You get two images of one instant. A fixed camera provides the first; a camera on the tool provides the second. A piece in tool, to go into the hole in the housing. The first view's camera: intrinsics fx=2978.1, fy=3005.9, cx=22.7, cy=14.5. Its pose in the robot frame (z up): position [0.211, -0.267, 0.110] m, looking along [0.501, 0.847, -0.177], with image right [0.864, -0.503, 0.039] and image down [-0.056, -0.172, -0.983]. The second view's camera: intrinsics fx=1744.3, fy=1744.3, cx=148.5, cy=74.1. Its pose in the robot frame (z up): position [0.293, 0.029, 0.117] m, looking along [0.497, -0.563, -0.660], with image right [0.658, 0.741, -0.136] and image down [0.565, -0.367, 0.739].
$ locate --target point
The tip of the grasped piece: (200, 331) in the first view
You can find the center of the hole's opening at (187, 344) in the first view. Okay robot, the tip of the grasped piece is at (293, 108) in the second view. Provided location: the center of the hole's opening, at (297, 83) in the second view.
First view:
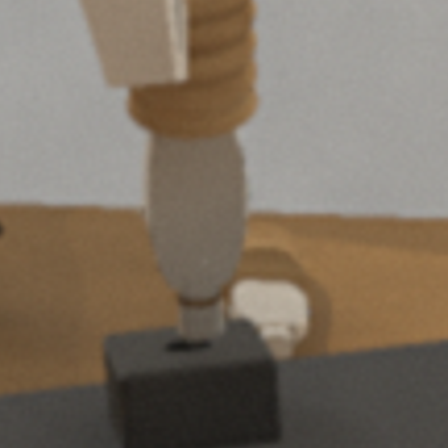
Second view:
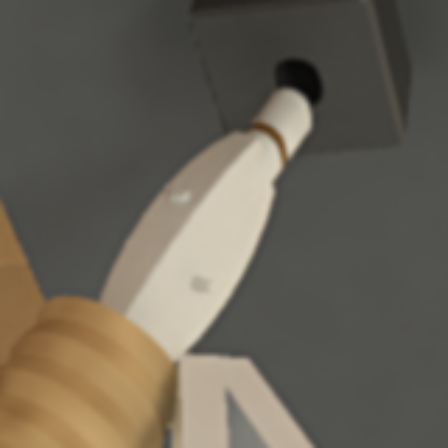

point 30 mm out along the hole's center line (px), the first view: (160, 38)
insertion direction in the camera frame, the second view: [0.17, -0.64, 0.75]
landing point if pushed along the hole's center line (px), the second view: (295, 97)

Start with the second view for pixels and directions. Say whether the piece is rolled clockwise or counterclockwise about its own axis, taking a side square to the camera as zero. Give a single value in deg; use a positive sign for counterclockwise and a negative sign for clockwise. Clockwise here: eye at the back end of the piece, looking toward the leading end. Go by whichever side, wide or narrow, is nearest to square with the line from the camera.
36

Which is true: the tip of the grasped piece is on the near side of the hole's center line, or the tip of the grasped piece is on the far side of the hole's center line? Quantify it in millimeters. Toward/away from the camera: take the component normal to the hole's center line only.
far side, 1.4 mm

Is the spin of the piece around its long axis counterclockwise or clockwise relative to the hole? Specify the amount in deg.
clockwise, 2°
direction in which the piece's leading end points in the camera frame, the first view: [0.06, 0.84, 0.53]
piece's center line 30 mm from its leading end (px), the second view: (82, 401)
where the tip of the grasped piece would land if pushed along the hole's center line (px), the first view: (201, 344)
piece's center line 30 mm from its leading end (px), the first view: (190, 69)
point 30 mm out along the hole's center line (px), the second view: (245, 391)

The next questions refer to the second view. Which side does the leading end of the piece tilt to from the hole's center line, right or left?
right

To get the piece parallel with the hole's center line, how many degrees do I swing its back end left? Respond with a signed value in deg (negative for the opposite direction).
-20

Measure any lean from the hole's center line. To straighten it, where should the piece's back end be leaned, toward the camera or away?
It should be leaned toward the camera.

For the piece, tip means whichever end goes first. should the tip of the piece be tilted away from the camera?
yes
